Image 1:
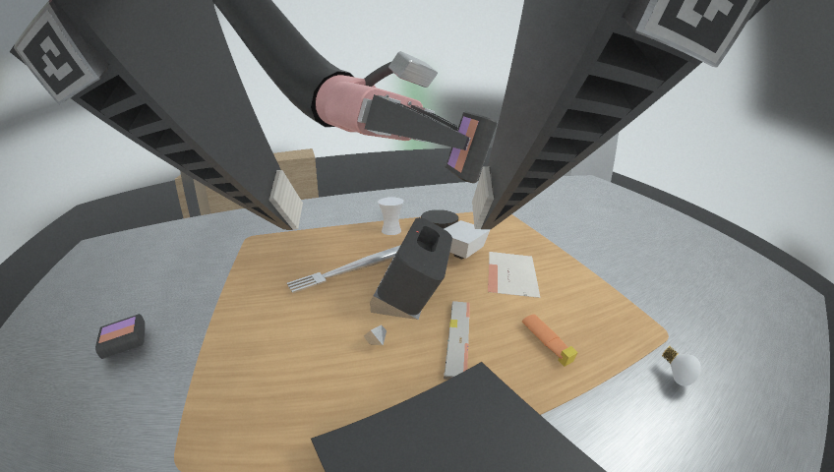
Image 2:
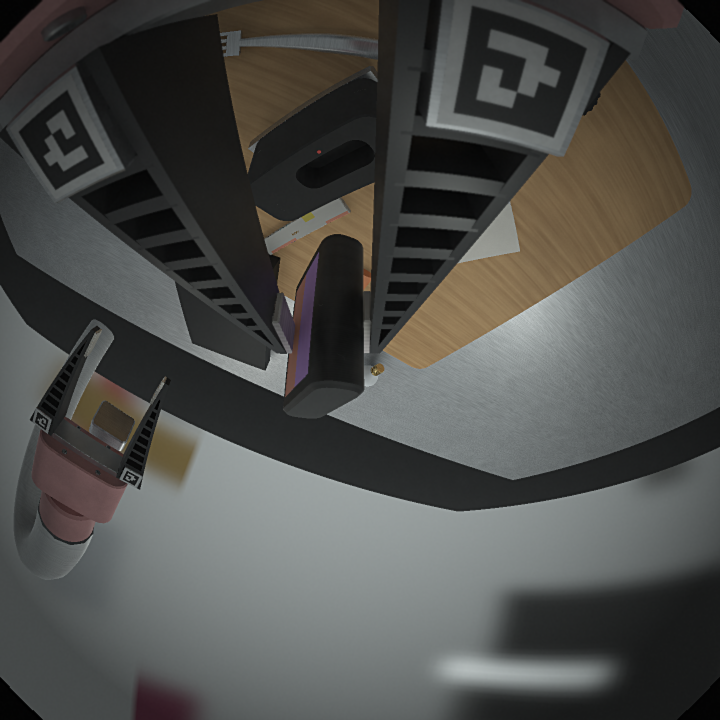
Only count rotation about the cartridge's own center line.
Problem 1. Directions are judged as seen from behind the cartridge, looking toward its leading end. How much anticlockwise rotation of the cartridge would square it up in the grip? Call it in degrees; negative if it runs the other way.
27

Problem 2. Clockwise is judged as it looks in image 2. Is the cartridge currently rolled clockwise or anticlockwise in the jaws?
clockwise

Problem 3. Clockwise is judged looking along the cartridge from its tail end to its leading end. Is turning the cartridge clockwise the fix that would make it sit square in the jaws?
no

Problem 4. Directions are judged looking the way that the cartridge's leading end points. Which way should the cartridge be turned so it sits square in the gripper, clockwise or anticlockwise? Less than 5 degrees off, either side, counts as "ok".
anticlockwise
